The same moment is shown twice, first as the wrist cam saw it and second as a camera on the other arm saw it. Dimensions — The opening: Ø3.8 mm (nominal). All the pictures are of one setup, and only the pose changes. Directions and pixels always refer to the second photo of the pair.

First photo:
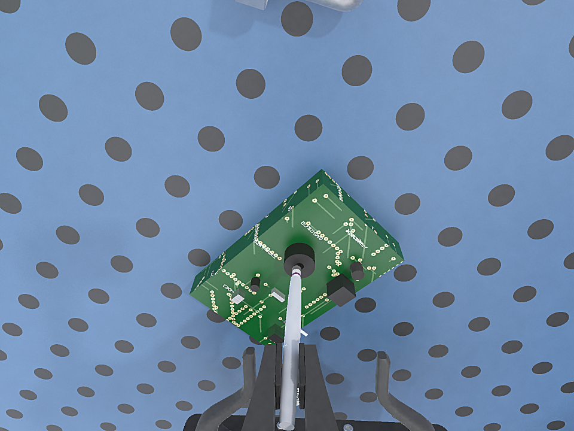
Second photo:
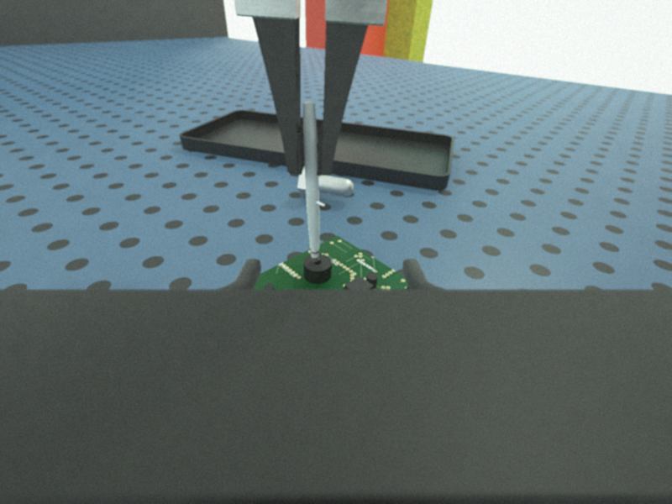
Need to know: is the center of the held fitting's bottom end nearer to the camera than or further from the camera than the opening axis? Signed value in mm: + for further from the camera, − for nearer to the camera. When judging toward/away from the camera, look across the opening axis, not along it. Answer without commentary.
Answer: 0.1
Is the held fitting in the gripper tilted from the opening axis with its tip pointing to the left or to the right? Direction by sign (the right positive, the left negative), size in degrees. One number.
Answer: 2
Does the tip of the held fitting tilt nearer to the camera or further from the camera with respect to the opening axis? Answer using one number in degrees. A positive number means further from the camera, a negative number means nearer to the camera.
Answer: 0

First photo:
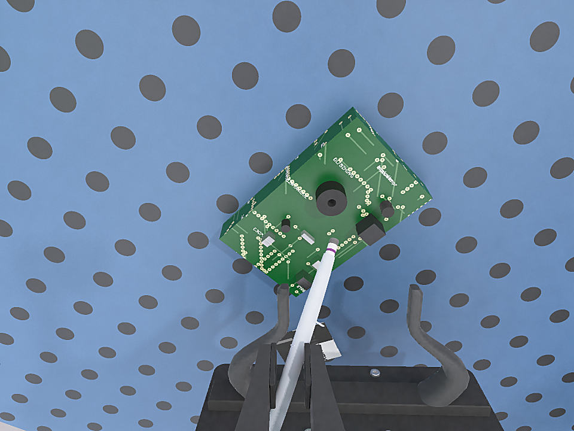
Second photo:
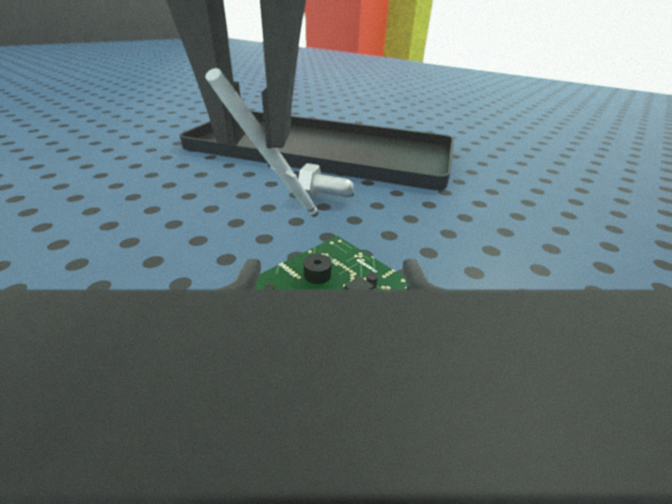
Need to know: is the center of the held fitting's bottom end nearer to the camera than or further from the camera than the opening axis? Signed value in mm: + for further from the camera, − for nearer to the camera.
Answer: -0.5
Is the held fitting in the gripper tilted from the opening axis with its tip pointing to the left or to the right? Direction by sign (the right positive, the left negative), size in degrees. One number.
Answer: 21
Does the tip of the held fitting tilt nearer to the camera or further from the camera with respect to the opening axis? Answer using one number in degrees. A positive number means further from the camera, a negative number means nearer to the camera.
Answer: 28

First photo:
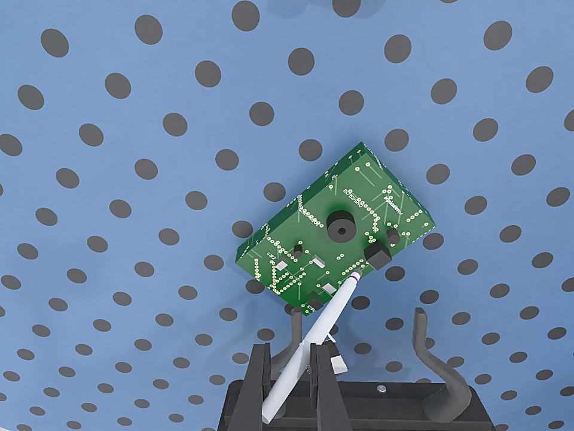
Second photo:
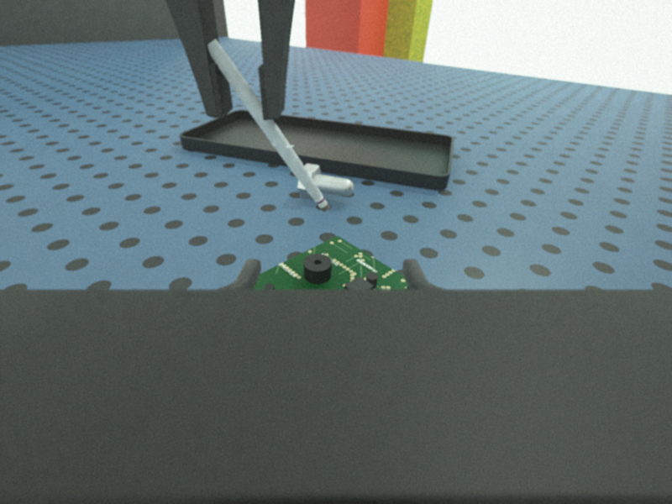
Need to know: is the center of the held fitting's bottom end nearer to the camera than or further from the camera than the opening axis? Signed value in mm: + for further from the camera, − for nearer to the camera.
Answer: -0.7
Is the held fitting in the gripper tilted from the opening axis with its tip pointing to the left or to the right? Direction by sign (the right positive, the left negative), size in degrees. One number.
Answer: 31
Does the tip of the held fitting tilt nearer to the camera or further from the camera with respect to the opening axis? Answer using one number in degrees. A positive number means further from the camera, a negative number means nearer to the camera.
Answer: 5
